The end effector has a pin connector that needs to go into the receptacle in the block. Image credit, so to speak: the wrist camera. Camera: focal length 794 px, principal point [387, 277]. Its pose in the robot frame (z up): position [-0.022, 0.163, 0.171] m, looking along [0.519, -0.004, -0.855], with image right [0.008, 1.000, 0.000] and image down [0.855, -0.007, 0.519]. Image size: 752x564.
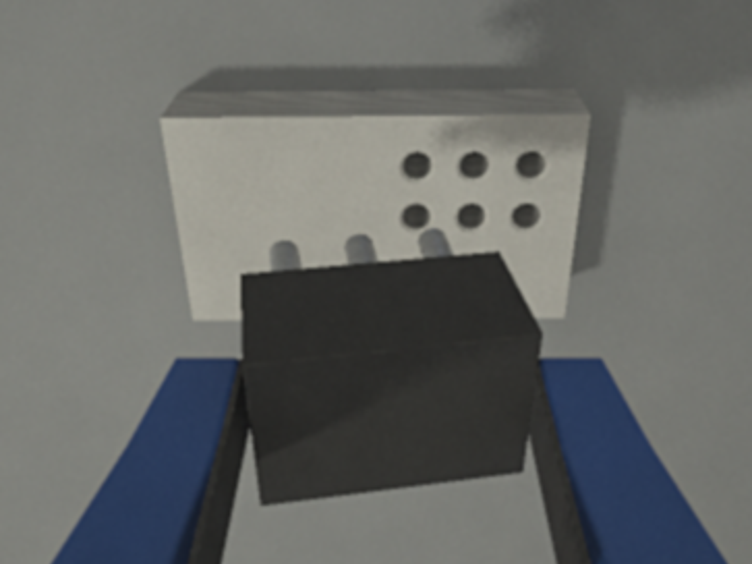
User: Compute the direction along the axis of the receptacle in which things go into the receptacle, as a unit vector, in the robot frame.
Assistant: [0.00, 0.00, -1.00]
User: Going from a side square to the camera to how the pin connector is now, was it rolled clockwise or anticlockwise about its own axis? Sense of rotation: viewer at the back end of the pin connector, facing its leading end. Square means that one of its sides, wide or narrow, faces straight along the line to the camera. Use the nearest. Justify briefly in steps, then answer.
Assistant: Across its leading end, its midline runs from [276, 284] to [440, 270]
Square to the camera, that would run from [279, 297] to [439, 257]
So it's rolled about 11° clockwise
Final answer: clockwise
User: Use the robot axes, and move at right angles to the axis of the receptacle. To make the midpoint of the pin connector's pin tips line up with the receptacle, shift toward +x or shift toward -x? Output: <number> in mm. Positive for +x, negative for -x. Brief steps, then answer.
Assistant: Move to the right ≈ 22.4 mm, along [-0.09, 1.00, 0.00]
Move further from the camera ≈ 6.7 mm, along [1.00, 0.09, 0.00]
x: 22.4 × -0.09 + 6.7 × 1.0 = 4.7 mm
Final answer: 4.7
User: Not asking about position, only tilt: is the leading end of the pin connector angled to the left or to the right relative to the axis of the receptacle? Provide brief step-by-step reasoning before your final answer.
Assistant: Leading end at [359, 277]
30 mm back along its center line: [390, 400]
If it were straight, that would be at [352, 394]
The difference has a component of 35.8 px to the right
At about 7.46 px/mm, that's 35.8 / 7.46 = 4.8 mm
Its back end leans asin(4.8 / 30) = 9° that way, so its leading end points to the left
Final answer: left
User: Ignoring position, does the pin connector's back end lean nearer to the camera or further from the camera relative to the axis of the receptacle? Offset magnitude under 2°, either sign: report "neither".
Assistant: further
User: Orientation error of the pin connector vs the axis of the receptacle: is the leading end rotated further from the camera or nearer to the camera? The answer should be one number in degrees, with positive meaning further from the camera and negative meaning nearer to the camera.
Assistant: -4
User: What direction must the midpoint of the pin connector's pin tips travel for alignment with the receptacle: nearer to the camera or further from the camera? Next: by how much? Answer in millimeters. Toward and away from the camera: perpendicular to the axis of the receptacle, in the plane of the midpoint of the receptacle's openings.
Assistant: 6.7 mm further
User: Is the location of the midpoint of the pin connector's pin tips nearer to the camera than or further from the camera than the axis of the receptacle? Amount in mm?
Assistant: 6.7 mm nearer
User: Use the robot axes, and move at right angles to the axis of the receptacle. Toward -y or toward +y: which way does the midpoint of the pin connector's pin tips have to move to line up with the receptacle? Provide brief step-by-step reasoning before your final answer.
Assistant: Move to the right ≈ 22.4 mm, along [-0.09, 1.00, 0.00]
Move further from the camera ≈ 6.7 mm, along [1.00, 0.09, 0.00]
y: 22.4 × 1.0 + 6.7 × 0.09 = 23.0 mm
Final answer: +y
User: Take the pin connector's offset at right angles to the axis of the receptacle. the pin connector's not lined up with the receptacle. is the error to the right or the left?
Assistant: to the left
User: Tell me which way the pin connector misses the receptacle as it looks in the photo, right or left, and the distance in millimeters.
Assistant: Left, 22.4 millimeters
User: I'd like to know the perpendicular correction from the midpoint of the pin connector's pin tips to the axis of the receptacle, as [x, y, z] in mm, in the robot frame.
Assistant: [4.7, 22.9, 0.0]
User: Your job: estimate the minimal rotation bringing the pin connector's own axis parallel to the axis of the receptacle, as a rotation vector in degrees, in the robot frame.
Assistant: [9, -3, 0]
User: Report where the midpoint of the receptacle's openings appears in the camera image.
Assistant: [473, 192]
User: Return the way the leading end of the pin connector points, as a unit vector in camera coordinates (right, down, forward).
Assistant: [-0.17, -0.55, 0.82]
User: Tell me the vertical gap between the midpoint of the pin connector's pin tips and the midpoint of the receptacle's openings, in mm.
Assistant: 42.4
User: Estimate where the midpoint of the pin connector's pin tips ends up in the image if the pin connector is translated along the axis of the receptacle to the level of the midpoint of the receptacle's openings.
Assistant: [365, 173]
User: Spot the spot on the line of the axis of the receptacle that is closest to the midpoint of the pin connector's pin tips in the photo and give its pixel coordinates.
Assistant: [496, 300]
